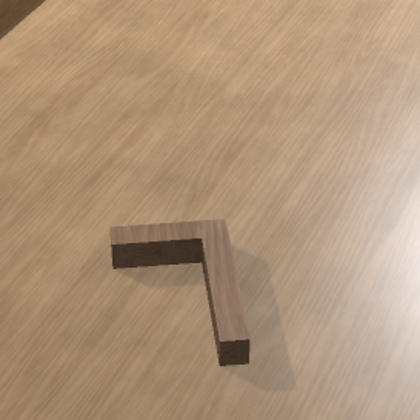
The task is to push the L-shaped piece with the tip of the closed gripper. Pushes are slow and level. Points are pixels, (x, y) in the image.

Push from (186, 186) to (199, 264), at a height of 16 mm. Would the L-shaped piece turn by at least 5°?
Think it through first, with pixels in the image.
In the image, it goes mostly down.
The center of mass is at (199, 273). Projected to the push's height, it's at (199, 268).
The push's line passes through the center of mass.
Pushing down, through the center of mass, slides it with almost no turn.
Answer: No
